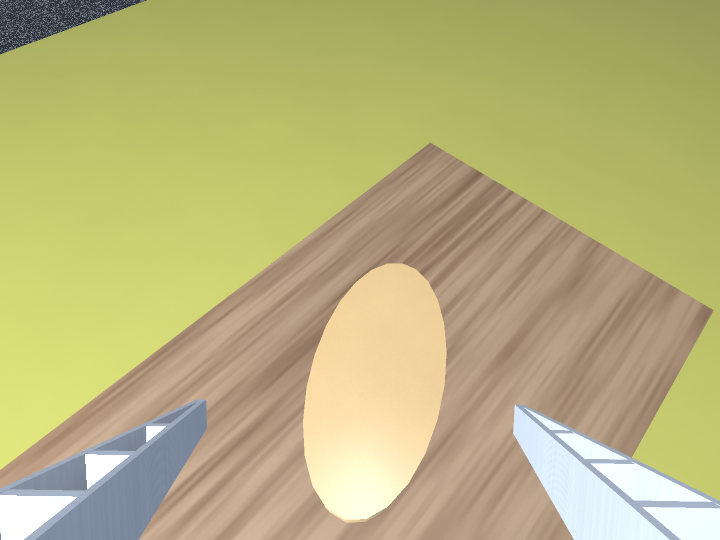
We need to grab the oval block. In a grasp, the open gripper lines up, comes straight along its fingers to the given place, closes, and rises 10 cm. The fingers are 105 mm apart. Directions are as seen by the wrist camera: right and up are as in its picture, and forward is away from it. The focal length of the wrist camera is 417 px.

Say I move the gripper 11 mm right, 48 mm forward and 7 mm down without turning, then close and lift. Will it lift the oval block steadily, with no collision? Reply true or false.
false

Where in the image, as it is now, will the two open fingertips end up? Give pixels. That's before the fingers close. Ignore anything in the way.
(269, 393) and (499, 397)

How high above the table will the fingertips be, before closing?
27 mm
